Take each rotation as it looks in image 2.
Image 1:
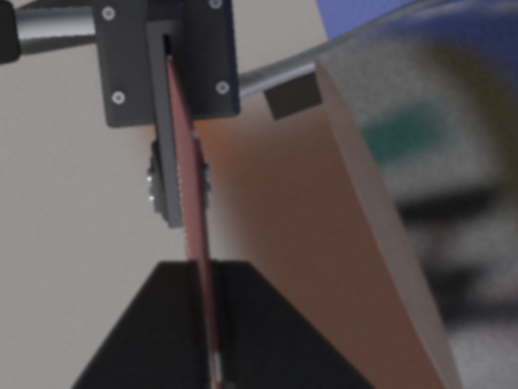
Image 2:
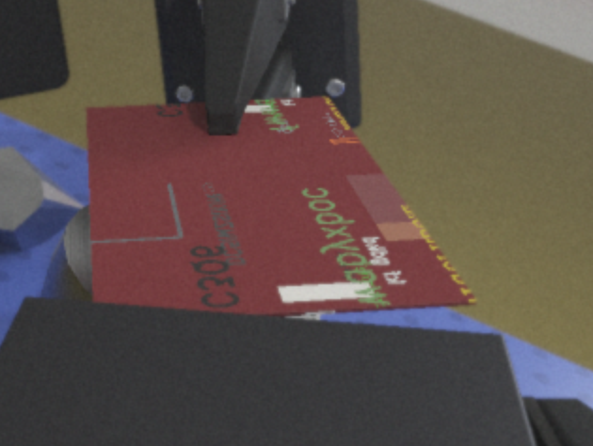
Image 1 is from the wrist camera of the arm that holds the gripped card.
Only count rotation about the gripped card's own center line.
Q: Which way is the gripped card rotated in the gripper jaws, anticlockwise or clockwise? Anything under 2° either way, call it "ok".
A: Clockwise
